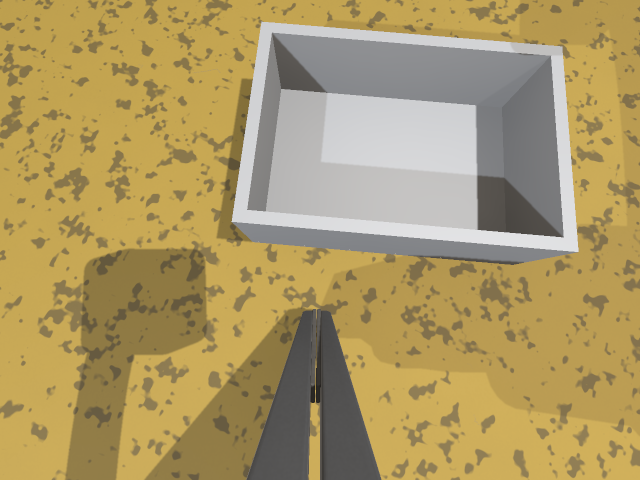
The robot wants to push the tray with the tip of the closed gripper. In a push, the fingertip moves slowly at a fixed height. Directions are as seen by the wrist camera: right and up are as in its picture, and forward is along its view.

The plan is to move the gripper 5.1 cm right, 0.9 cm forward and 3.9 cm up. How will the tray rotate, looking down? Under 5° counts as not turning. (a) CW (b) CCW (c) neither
b
